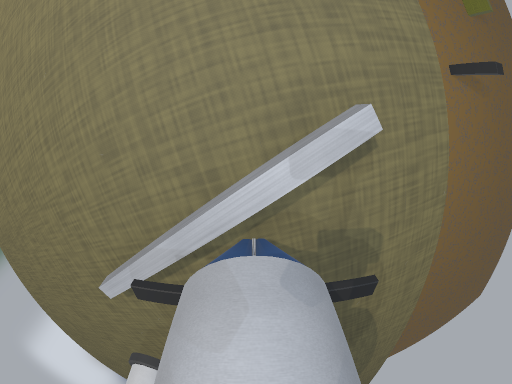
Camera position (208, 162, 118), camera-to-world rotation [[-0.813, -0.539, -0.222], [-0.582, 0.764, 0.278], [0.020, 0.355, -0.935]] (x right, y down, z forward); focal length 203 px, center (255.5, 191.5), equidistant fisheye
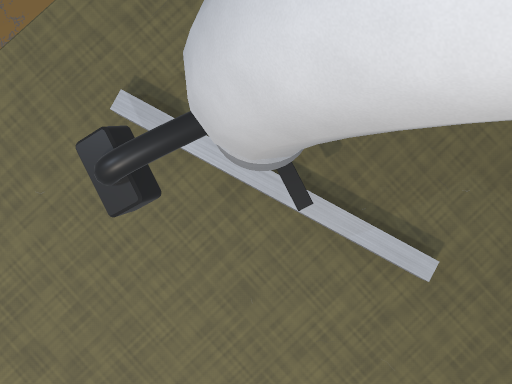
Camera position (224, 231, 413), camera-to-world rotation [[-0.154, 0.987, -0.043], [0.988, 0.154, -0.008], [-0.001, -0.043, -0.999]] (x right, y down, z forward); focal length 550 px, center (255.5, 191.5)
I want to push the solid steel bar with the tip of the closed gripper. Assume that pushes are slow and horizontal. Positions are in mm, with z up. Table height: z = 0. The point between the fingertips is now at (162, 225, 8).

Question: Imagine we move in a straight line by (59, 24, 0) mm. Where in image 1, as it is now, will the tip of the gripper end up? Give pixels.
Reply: (160, 222)

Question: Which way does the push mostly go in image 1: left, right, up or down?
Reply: left

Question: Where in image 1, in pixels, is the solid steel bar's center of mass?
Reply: (193, 231)

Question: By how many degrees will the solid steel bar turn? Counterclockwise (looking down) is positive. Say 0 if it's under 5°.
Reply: 0
